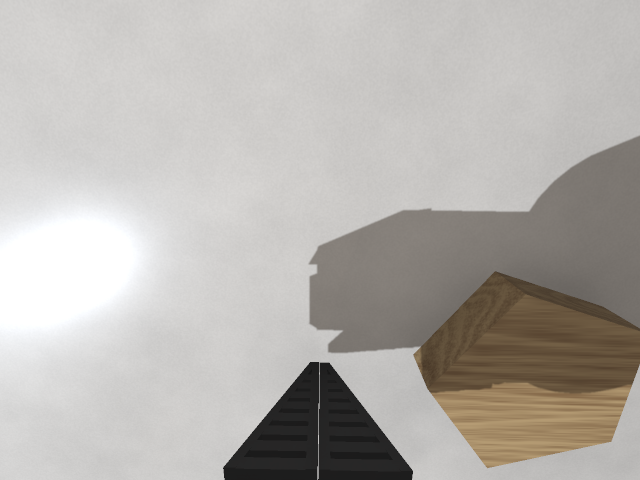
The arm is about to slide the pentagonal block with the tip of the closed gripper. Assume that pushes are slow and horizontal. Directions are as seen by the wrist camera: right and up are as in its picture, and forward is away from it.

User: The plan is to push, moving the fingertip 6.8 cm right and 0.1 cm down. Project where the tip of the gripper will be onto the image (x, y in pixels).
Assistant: (498, 369)

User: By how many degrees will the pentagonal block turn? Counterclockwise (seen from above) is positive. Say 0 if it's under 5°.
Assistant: 0
